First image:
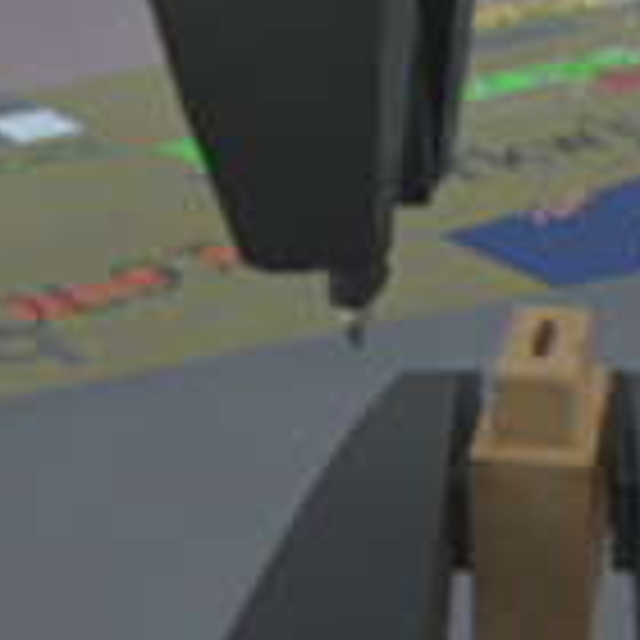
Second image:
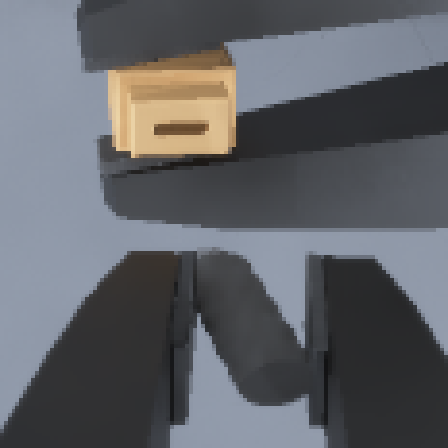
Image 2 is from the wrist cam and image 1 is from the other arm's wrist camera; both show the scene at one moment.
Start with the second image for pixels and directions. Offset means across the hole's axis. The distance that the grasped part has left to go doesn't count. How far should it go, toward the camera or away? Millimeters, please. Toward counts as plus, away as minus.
+14.4 mm

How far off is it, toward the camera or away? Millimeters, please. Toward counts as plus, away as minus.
-14.4 mm

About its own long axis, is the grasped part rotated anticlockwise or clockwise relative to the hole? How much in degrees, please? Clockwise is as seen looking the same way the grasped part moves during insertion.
0 degrees

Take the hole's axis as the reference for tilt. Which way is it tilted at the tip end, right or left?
left

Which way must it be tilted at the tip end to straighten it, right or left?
right
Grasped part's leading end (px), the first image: (361, 334)
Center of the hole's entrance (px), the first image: (543, 337)
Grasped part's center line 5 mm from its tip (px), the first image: (358, 281)
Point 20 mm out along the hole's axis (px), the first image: (544, 100)
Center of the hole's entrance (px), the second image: (181, 129)
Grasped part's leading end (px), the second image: (203, 252)
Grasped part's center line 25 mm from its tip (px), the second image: (270, 366)
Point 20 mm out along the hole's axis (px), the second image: (203, 202)
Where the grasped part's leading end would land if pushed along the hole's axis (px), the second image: (202, 251)
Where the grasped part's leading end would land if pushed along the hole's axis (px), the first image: (361, 339)
